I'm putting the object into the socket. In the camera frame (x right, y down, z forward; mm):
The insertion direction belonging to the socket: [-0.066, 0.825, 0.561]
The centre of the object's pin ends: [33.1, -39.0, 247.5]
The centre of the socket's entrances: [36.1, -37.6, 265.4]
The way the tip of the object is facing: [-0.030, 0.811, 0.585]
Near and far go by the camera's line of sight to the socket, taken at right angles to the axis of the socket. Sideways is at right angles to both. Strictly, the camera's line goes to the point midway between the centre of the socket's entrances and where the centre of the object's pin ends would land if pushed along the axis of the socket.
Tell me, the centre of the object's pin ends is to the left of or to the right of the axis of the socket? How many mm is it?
Left, 1.2 mm
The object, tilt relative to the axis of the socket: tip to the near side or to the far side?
Far side
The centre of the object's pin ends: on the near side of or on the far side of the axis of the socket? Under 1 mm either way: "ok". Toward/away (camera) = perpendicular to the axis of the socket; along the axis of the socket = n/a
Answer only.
Near side
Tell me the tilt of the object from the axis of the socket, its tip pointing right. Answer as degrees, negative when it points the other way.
+1.7
